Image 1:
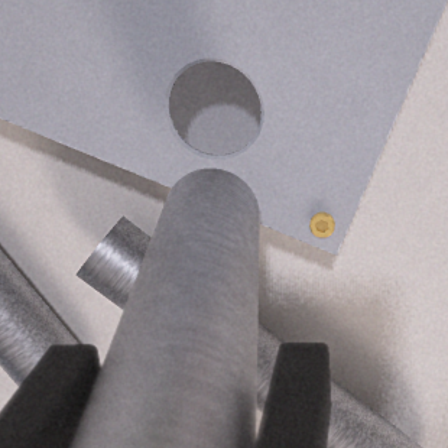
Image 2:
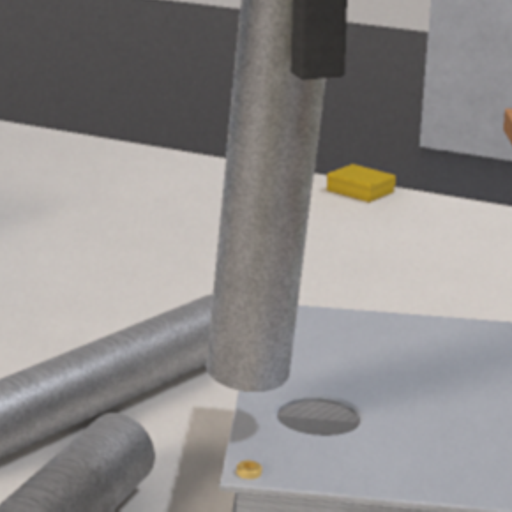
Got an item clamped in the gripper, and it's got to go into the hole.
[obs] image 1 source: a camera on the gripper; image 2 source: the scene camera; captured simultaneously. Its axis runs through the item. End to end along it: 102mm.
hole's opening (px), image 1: (214,110)
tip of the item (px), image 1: (212,214)
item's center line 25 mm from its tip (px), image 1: (204,256)
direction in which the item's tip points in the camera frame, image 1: [-0.10, -0.41, 0.91]
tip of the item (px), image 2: (247,368)
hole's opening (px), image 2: (318,414)
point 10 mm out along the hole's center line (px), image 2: (321,373)
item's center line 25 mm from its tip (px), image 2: (258,267)
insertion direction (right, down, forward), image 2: [-0.03, 0.97, 0.25]
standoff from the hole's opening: 13.3 mm
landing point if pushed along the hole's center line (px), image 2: (245,423)
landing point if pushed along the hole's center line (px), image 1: (224,196)

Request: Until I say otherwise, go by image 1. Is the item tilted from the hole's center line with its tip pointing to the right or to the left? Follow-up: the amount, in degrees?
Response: left, 7 degrees

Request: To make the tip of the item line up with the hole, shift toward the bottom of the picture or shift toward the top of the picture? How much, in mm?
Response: up, 17.6 mm

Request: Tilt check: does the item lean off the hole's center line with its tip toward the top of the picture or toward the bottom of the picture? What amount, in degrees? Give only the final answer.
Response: down, 1 degree

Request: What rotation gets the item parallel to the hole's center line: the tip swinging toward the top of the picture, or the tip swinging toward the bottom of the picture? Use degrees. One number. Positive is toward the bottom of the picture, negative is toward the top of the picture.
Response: -1

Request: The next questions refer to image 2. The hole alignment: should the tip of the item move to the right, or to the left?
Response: right
